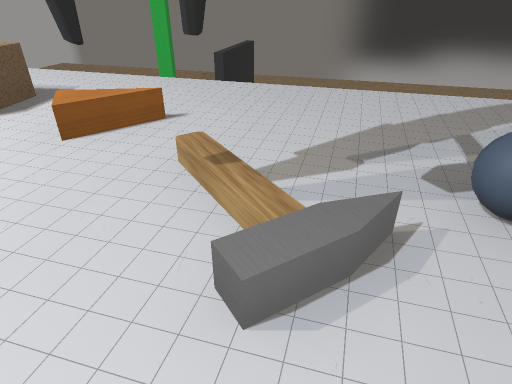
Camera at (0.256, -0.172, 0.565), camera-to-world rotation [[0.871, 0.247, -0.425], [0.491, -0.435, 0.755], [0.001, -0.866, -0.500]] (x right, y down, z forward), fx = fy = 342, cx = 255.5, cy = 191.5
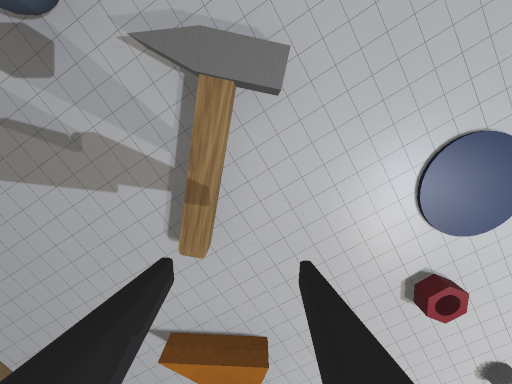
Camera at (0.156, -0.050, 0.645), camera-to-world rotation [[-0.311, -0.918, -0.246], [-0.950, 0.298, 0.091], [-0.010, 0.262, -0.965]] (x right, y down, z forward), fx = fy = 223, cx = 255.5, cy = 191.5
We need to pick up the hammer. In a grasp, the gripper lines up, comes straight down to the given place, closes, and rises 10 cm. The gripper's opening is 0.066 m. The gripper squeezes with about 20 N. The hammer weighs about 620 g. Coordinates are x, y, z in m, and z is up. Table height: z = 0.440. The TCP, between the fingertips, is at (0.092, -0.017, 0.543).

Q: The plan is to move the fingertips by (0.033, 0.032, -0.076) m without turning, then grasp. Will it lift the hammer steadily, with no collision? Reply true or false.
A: false

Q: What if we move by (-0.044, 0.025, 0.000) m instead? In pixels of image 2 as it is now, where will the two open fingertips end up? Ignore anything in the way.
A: (164, 343) and (277, 346)

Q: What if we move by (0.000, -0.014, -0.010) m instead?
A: (202, 252) and (319, 255)

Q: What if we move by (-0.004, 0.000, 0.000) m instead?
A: (177, 275) and (301, 278)

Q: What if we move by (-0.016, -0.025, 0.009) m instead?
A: (226, 294) and (359, 298)

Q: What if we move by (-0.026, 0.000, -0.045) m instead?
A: (209, 262) and (297, 264)

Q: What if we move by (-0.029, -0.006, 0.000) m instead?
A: (203, 309) and (323, 312)

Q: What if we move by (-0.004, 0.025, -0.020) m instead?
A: (151, 266) and (257, 268)

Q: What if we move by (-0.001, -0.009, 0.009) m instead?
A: (185, 277) and (322, 280)
